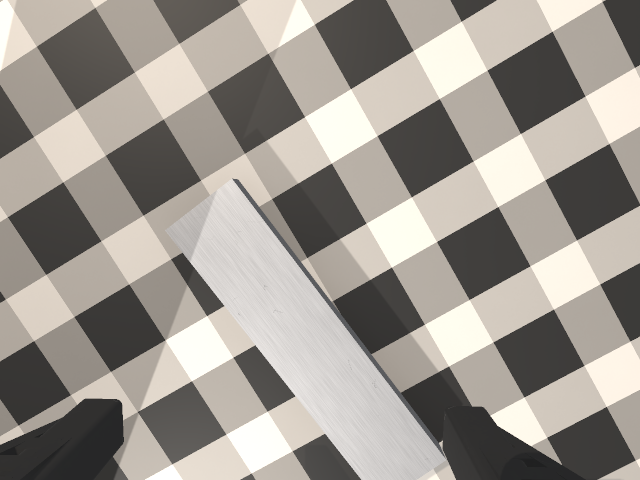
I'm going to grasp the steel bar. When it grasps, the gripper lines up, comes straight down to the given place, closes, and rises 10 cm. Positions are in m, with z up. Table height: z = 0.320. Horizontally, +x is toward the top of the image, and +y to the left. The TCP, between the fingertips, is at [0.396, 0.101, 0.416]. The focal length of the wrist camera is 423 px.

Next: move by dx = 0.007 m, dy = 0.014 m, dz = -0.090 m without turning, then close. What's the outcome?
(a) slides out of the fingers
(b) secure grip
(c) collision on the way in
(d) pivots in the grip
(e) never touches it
d
